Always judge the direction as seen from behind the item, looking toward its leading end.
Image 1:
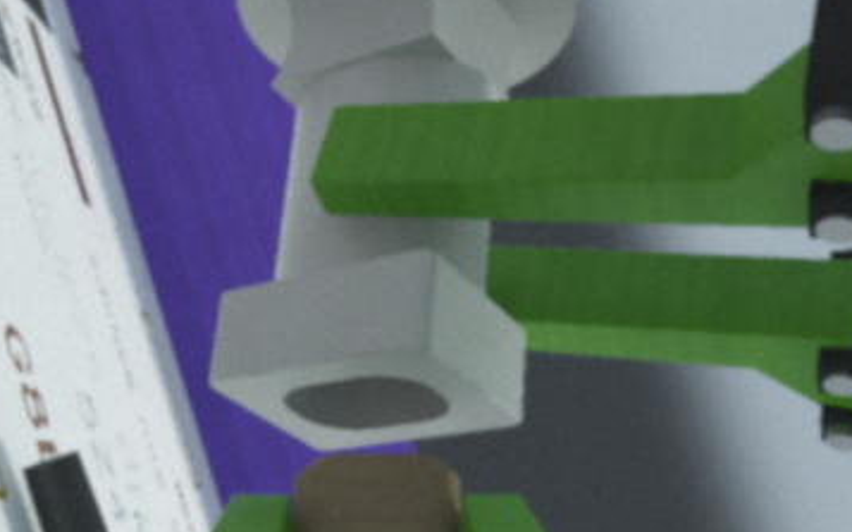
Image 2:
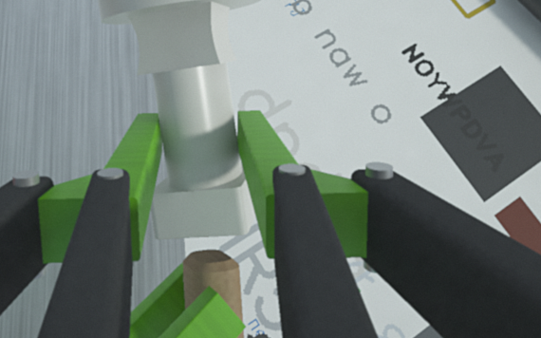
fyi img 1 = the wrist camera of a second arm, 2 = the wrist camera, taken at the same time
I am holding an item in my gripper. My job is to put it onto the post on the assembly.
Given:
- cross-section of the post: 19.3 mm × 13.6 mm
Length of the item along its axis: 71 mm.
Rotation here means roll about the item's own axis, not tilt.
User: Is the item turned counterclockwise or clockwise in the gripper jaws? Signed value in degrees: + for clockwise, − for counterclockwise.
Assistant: 14
